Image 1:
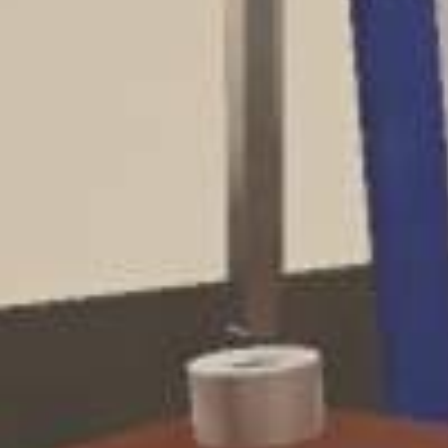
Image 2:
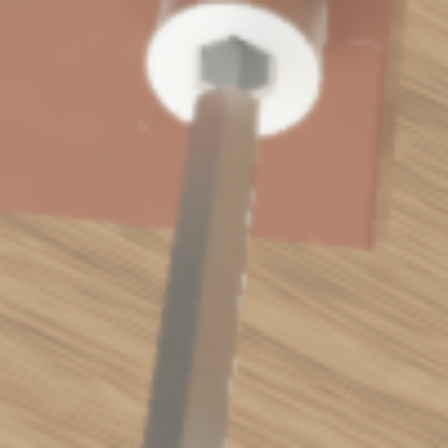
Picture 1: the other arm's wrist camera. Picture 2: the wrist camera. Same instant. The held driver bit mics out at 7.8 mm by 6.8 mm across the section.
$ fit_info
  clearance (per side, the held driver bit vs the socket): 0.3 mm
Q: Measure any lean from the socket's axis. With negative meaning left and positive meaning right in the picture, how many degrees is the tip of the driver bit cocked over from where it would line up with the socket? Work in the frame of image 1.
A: -5°
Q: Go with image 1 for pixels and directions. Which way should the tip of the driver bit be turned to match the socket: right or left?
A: Right
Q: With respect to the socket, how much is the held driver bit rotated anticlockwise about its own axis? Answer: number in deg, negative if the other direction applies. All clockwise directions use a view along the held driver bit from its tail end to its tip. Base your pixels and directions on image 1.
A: -2
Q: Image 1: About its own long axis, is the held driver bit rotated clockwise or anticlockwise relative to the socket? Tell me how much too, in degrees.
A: clockwise, 2°
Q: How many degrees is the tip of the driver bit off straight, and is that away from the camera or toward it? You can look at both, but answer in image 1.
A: 3°, away from the camera
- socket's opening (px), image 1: (253, 360)
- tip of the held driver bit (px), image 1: (255, 329)
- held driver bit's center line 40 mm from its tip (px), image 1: (254, 36)
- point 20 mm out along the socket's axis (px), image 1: (239, 217)
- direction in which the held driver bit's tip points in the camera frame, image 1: [-0.05, 0.96, 0.26]
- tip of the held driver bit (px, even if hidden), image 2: (228, 107)
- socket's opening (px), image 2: (233, 72)
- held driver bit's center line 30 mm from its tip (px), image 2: (195, 361)
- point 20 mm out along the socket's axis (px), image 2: (206, 211)
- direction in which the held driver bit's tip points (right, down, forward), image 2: [0.14, -0.64, 0.75]
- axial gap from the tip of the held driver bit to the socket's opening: 4 mm
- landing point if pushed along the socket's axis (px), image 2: (233, 78)
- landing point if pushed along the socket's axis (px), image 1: (258, 360)
